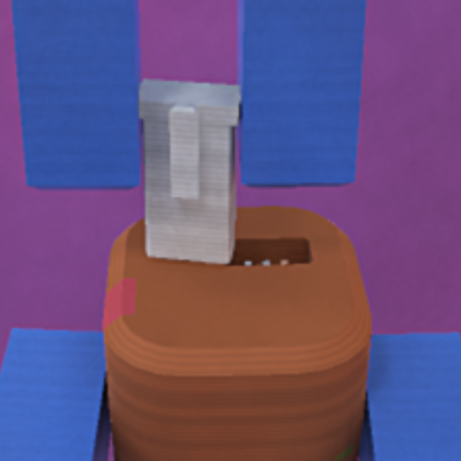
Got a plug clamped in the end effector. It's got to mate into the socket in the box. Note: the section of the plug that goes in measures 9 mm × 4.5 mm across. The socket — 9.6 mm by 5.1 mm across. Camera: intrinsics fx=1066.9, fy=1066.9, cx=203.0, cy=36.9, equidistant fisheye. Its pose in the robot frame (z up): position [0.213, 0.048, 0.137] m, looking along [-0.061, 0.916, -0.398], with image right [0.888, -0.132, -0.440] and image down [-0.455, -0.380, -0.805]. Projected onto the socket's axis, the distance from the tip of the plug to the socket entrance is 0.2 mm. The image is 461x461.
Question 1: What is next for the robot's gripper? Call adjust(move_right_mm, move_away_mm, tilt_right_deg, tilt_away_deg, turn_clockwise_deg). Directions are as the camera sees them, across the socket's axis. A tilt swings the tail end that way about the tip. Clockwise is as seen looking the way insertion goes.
adjust(8.1, 0.1, 0, 0, -10)
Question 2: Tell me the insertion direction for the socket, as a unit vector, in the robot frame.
[-0.44, 0.00, -0.90]
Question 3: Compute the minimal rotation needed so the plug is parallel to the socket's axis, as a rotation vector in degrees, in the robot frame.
[0, 0, 0]
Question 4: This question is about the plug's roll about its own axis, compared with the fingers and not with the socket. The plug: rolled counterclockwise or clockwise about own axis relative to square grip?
Clockwise
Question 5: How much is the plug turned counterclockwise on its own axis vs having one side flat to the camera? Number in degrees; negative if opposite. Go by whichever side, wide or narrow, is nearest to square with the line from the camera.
-10
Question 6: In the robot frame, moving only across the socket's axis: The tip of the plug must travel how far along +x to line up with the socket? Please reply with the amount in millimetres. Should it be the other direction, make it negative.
7
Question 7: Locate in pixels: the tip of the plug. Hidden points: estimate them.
[191, 250]
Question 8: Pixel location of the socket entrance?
[266, 251]
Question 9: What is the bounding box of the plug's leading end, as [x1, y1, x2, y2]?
[146, 235, 235, 265]
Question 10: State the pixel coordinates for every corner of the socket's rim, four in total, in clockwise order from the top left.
[221, 239], [308, 237], [313, 263], [222, 266]
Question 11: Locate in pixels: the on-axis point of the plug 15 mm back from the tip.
[189, 127]
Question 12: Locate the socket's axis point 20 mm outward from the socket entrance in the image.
[270, 84]
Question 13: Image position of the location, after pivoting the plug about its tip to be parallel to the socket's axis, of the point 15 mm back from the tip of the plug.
[189, 127]
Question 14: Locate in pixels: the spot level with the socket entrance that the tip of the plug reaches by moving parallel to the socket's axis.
[191, 251]
